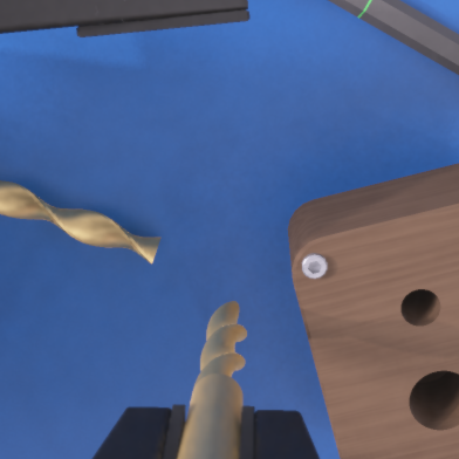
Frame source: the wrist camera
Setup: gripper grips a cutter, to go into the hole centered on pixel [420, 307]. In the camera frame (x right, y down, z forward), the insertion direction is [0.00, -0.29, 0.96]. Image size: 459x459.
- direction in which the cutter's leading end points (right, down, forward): [0.01, -0.13, 0.99]
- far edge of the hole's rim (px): (423, 325)
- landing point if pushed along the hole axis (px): (229, 310)

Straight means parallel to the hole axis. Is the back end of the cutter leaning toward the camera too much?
Yes

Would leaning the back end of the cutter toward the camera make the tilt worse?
Yes
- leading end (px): (229, 318)

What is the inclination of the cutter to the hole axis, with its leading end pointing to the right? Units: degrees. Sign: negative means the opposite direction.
-1

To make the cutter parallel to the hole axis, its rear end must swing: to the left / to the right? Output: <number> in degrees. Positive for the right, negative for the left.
-1

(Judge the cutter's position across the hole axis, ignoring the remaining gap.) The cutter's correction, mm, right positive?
41.4 mm
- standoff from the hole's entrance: 4.5 mm
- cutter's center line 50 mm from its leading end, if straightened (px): (220, 434)
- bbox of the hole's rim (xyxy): [400, 289, 440, 326]
